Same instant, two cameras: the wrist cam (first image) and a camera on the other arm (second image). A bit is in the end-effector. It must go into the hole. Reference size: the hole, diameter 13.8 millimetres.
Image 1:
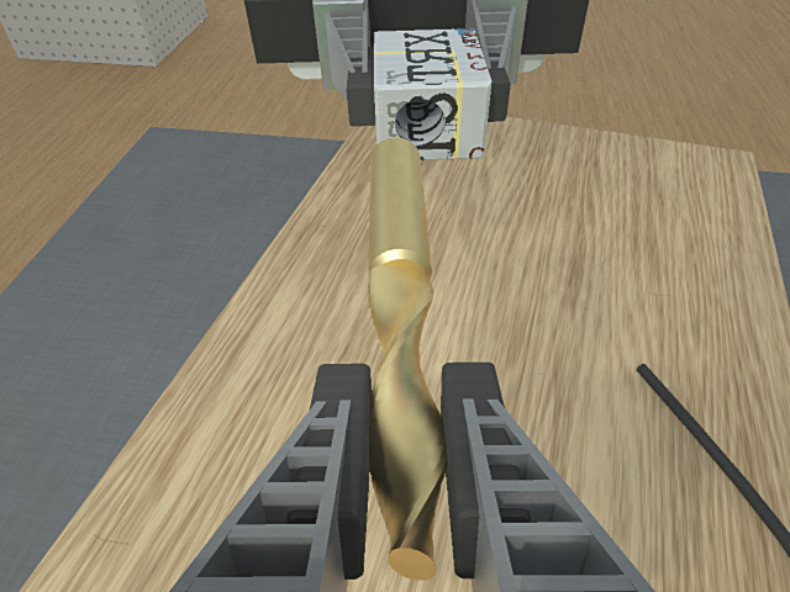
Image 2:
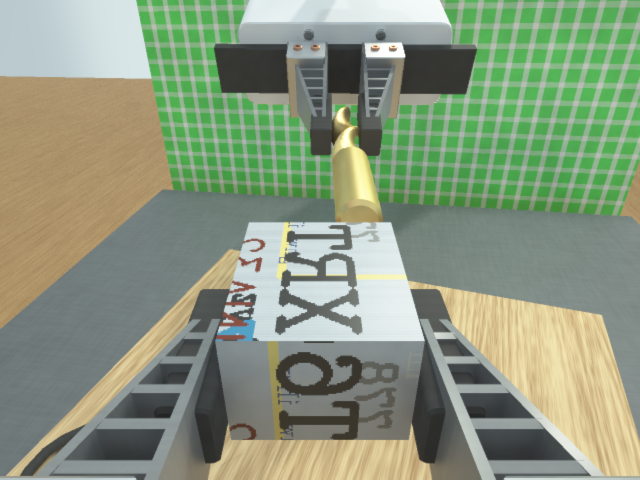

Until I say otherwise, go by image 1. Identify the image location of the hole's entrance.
(420, 123)
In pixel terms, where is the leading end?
(395, 157)
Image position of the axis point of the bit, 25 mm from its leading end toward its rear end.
(397, 219)
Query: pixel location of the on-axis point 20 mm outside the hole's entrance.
(424, 163)
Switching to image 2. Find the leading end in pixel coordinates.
(359, 222)
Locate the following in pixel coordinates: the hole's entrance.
(334, 260)
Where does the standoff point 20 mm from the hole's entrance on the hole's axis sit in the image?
(332, 219)
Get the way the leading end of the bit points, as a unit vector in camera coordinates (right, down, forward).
[0.00, 0.51, -0.86]
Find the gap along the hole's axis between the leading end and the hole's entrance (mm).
17.6
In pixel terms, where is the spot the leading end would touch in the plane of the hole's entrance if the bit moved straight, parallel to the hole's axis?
(365, 259)
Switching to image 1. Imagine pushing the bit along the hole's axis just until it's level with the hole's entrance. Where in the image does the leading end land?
(393, 122)
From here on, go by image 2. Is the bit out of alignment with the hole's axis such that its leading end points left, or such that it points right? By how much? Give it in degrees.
0°
